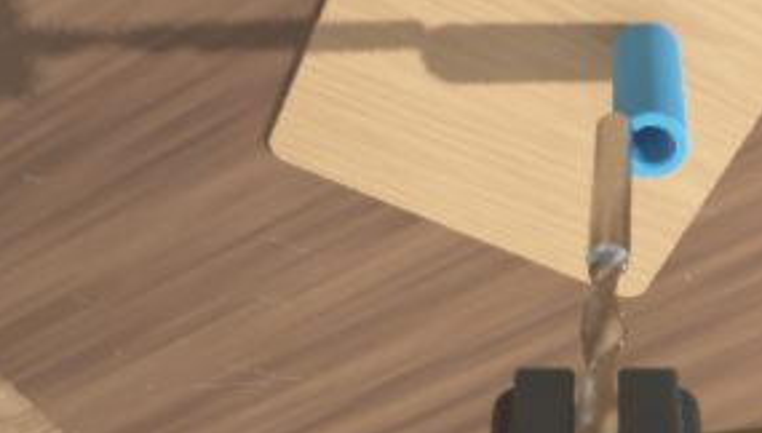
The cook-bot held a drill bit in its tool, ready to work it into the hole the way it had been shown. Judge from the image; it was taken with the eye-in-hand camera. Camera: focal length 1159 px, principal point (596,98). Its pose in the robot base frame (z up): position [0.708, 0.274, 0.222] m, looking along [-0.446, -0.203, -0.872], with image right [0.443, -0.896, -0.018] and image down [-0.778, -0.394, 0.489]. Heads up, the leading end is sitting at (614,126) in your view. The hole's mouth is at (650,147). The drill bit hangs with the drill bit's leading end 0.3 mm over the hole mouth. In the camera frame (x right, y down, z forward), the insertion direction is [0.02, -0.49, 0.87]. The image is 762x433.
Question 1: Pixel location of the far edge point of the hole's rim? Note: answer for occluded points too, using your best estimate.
(650,166)
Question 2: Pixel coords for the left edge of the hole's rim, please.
(627,147)
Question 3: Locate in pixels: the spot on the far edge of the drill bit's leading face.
(615,139)
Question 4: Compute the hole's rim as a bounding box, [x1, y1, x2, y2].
[627, 127, 673, 166]
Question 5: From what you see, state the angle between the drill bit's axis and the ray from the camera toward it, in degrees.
32.8°
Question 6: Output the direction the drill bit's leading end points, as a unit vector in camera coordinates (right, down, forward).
[0.04, -0.52, 0.85]
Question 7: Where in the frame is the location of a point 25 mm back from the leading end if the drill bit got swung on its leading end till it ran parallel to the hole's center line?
(614,204)
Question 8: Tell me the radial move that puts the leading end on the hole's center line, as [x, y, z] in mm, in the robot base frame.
[-1.1, -7.9, 0.0]
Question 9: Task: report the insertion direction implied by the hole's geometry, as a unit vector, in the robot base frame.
[0.00, 0.00, -1.00]
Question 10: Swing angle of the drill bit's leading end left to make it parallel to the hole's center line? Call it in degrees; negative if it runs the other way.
1.4
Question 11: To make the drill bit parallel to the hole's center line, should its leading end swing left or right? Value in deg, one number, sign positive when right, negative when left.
-1.4
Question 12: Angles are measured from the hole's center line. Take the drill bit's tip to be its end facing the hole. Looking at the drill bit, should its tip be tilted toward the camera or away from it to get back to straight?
away
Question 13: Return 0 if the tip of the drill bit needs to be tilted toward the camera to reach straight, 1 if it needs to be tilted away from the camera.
1
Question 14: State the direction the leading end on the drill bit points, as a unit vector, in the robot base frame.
[0.04, 0.00, -1.00]
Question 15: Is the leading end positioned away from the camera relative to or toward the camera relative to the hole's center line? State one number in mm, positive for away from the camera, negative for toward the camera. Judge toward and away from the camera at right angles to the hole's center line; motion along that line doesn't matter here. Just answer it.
-4.7
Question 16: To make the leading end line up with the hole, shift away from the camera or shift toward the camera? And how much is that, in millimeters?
Away, 4.7 mm
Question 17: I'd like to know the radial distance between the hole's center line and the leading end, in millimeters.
7.9 mm
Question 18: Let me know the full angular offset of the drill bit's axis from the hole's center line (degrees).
2.5°
